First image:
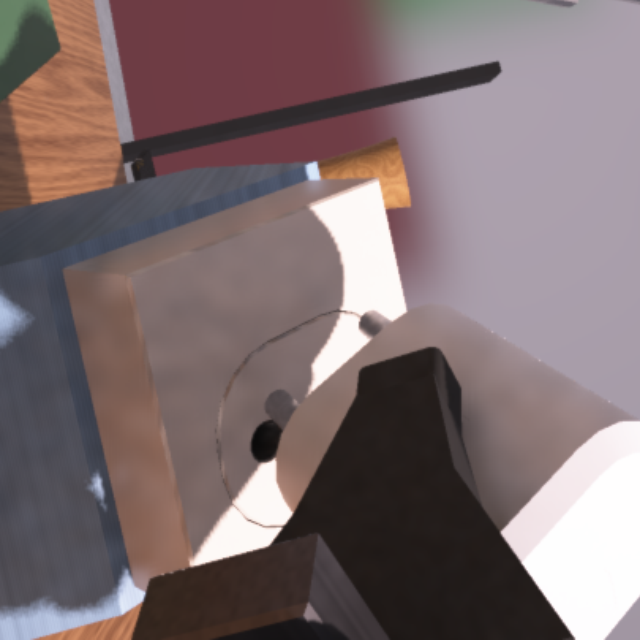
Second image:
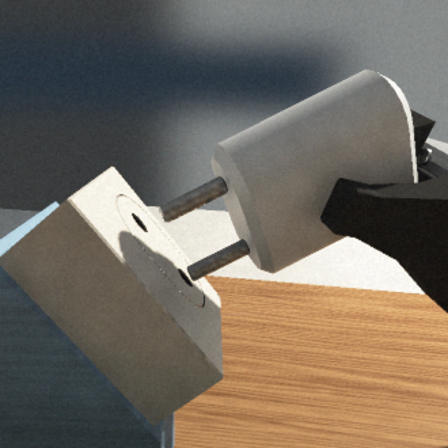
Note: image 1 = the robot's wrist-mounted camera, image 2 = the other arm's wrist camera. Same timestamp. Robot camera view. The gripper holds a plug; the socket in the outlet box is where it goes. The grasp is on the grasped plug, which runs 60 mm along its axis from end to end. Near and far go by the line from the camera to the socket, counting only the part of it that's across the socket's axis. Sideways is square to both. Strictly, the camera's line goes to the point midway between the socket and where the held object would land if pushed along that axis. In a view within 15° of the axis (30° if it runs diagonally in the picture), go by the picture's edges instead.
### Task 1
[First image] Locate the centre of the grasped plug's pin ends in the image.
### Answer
[323, 360]

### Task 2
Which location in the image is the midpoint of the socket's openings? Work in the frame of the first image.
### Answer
[313, 414]

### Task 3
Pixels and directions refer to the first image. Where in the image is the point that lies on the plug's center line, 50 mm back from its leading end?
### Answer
[523, 529]

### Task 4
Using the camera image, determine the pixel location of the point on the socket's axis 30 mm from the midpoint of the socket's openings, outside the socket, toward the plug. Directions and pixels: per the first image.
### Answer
[444, 445]

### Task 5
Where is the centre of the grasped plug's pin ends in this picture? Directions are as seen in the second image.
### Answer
[176, 246]

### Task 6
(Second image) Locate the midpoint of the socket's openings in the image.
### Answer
[162, 250]

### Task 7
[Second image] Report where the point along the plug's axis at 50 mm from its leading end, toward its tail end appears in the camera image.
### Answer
[355, 156]

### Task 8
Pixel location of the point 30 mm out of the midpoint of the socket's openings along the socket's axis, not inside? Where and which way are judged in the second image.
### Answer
[253, 179]

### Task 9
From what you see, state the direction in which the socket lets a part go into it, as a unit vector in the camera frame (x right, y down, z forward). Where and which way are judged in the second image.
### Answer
[-0.78, 0.56, 0.26]

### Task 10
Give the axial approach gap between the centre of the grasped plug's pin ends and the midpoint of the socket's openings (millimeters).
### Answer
6 mm

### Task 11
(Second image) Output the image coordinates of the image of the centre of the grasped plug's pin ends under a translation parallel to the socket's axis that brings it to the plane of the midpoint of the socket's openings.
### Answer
[159, 259]

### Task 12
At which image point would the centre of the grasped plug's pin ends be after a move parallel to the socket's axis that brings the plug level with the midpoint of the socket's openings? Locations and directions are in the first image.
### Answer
[302, 356]

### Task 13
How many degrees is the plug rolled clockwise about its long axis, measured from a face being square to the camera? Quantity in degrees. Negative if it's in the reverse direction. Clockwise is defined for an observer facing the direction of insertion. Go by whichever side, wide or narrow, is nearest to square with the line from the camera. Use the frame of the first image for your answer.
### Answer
15

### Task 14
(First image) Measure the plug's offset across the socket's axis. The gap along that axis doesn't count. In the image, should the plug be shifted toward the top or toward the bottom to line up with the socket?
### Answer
Toward the bottom

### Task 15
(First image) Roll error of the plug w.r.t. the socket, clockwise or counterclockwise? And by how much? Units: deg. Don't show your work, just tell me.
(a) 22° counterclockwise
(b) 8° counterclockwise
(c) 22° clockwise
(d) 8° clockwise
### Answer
a

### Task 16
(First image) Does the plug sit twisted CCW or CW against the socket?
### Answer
It sits twisted 22° CCW.

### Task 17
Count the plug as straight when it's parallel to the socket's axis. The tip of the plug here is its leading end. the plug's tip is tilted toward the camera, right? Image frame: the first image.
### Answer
no

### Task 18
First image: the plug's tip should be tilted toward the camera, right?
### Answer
yes

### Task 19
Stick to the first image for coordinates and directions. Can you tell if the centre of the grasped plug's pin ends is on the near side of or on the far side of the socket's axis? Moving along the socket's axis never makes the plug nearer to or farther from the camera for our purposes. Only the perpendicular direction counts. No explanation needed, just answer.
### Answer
Near side

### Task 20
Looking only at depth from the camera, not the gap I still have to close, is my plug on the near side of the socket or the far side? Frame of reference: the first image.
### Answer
It's on the near side.

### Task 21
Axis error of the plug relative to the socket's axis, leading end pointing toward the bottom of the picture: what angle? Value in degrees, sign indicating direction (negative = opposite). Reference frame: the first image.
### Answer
-17
